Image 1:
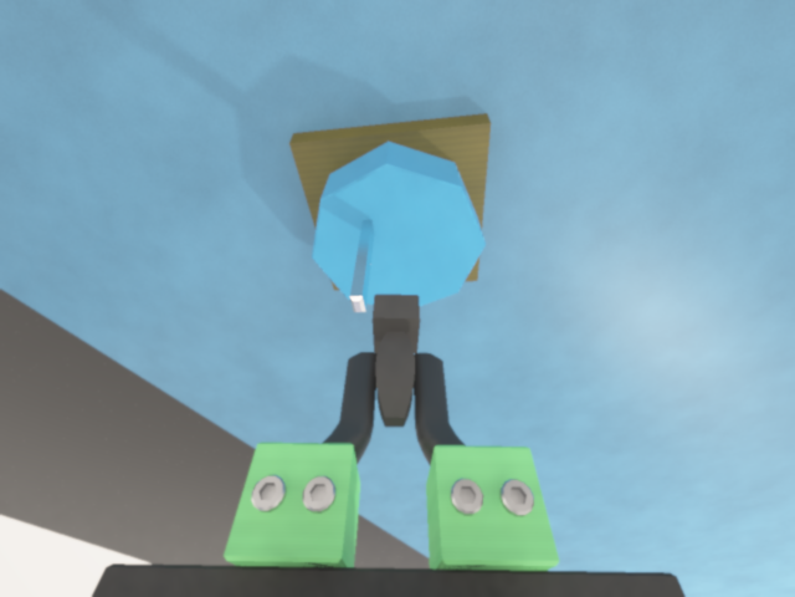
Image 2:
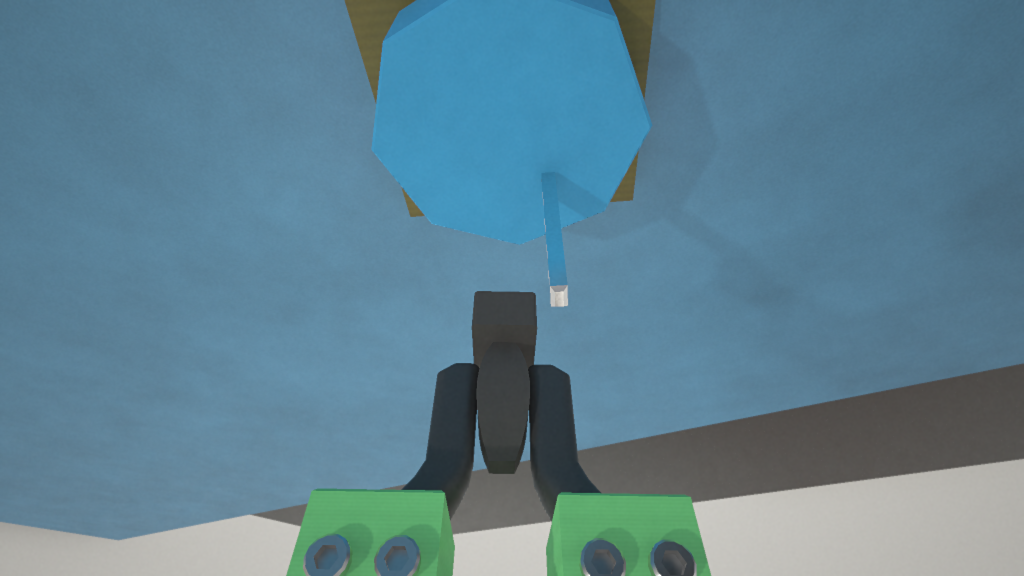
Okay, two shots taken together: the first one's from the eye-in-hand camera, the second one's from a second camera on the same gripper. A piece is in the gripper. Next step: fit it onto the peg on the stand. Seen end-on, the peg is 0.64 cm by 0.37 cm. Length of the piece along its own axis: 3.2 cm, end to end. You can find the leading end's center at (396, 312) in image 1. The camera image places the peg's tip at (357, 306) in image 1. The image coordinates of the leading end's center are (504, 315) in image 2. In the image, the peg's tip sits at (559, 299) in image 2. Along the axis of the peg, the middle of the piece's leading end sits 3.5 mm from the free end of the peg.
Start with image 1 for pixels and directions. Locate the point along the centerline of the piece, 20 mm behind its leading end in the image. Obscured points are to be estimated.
(395, 373)

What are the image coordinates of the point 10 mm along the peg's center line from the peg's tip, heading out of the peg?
(354, 332)

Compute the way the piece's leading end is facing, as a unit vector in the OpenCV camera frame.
[0.01, -0.70, 0.71]

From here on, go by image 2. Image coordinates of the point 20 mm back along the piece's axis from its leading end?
(503, 399)

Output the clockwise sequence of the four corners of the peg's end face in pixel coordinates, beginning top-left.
(554, 292), (563, 291), (563, 306), (555, 306)

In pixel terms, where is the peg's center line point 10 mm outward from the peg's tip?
(562, 336)

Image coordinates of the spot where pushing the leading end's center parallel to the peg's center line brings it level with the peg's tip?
(504, 303)

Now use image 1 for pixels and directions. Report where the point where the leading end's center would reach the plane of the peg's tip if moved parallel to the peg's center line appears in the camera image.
(396, 303)

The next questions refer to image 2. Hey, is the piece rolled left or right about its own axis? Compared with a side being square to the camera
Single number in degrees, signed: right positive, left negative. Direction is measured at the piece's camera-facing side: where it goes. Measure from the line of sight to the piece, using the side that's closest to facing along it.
0

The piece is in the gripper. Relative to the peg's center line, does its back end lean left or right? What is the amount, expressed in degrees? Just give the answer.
0 deg

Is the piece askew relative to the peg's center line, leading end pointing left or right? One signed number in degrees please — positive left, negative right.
0

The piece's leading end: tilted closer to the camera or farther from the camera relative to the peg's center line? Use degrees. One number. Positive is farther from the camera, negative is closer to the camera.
1

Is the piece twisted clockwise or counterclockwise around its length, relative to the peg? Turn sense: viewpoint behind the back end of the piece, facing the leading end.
Clockwise

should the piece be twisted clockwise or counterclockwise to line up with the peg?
counterclockwise

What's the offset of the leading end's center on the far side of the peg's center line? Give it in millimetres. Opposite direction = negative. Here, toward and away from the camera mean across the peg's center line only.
1
